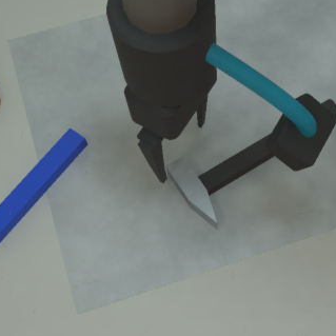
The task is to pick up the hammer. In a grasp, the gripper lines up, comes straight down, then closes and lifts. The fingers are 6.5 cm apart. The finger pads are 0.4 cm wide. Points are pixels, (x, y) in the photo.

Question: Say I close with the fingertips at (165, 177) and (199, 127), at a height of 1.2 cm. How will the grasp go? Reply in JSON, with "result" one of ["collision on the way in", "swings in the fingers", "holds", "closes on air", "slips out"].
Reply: {"result": "slips out"}
